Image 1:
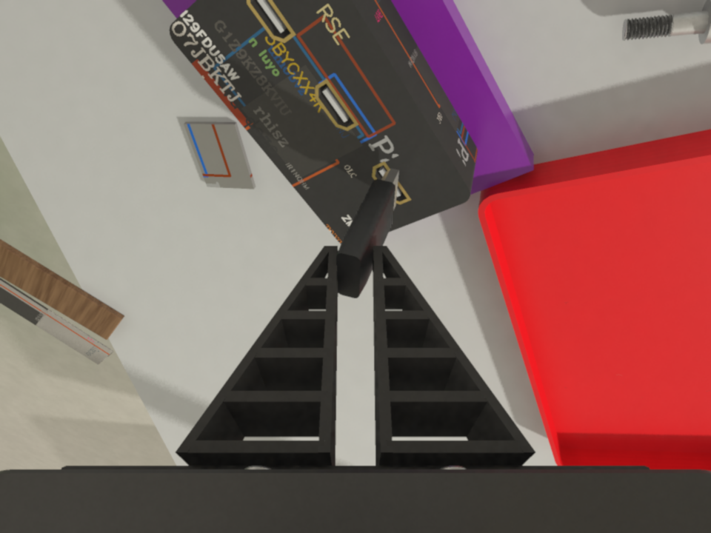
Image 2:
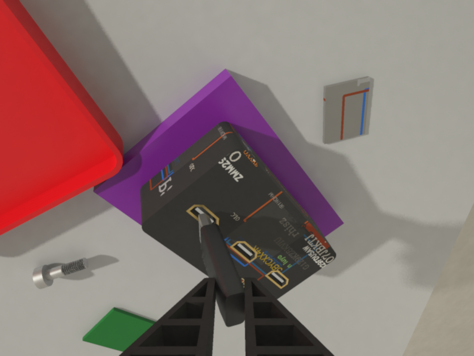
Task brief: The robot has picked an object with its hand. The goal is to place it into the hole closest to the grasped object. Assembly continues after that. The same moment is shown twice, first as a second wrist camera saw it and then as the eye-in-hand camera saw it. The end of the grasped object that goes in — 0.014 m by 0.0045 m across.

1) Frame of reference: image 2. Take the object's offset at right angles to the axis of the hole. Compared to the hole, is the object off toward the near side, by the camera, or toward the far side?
Toward the far side, 1.8 mm.

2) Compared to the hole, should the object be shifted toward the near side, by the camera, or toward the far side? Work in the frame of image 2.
Toward the near side, 1.8 mm.

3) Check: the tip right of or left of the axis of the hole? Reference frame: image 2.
left

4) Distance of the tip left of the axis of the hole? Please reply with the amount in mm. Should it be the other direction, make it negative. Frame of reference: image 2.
1.4

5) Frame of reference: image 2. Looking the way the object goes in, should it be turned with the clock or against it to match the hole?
Against it

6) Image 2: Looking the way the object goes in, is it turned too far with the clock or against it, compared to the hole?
With it

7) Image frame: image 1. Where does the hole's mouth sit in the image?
(389, 184)

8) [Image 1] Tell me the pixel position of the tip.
(390, 186)

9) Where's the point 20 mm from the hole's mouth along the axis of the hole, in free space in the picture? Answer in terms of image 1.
(375, 222)

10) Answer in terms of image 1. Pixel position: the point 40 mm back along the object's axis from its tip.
(351, 270)

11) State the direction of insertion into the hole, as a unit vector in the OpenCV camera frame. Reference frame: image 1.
[0.25, -0.67, 0.70]

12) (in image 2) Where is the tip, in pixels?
(204, 226)

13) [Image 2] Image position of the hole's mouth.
(204, 216)

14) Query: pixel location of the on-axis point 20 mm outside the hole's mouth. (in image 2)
(214, 249)

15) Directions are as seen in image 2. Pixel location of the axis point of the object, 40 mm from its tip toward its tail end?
(233, 303)

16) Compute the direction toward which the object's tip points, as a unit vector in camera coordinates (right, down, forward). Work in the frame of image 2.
[-0.31, -0.52, 0.80]

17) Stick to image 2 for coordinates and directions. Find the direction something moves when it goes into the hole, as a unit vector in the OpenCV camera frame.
[-0.25, -0.53, 0.81]

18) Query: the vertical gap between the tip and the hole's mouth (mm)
3.6 mm

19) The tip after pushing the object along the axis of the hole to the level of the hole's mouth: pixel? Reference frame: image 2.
(202, 220)

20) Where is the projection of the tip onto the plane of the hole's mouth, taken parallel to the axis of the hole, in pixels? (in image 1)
(393, 180)
